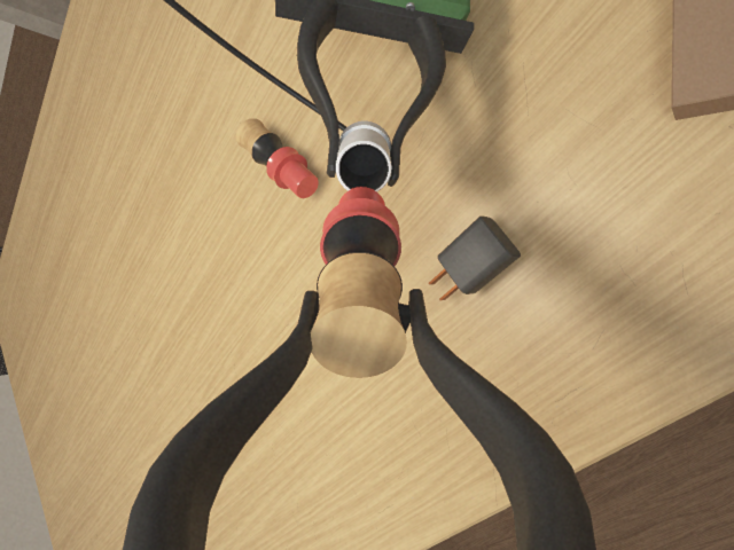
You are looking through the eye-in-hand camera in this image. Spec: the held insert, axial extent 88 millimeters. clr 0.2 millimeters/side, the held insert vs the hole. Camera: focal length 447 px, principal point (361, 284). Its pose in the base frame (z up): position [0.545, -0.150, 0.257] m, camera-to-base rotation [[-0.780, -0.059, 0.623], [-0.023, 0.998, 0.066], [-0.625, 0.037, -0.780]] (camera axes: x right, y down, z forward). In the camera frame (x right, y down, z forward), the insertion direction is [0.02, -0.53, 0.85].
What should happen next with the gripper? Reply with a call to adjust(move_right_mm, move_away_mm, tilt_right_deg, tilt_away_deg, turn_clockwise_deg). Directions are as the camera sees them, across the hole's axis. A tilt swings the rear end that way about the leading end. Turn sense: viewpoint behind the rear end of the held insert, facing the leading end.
adjust(0.0, -13.3, 0, -4, 0)
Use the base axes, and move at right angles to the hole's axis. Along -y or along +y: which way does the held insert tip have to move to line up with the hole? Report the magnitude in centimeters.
-y, 1.17 cm
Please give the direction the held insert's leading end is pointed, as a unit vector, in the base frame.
[0.53, -0.53, -0.66]
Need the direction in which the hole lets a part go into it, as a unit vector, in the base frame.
[0.55, -0.47, -0.69]
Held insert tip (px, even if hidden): (361, 208)
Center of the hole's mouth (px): (363, 169)
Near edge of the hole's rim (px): (364, 145)
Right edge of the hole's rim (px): (387, 170)
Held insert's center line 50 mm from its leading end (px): (360, 270)
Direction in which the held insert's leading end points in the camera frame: [0.01, -0.58, 0.81]
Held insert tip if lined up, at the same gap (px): (363, 179)
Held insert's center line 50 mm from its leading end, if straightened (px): (359, 262)
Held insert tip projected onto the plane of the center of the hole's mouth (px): (362, 196)
